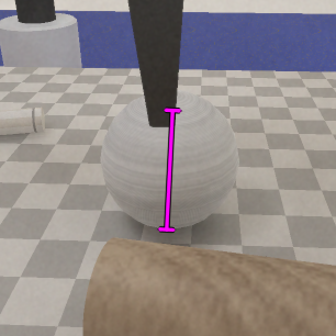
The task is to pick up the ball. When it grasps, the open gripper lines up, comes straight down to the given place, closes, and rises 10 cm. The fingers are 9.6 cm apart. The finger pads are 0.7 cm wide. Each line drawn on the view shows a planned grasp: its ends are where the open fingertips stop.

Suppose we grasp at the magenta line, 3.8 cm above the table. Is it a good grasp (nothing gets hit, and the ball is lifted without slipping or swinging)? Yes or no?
Yes
